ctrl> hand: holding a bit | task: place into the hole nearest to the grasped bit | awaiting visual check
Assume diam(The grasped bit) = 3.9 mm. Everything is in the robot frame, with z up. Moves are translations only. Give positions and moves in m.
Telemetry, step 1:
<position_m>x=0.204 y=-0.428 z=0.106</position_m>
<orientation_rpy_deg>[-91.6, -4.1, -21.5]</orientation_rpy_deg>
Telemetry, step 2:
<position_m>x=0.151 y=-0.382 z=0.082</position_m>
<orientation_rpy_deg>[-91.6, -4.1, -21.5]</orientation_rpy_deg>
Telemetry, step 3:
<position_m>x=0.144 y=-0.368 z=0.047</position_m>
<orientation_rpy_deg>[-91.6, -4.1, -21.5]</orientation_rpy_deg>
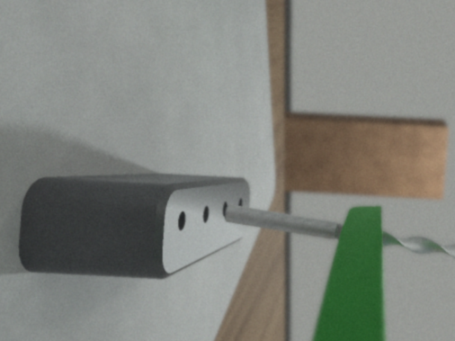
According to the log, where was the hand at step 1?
x=0.204 y=-0.428 z=0.106
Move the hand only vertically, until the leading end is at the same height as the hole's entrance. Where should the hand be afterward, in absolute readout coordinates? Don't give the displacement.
x=0.144 y=-0.368 z=0.037
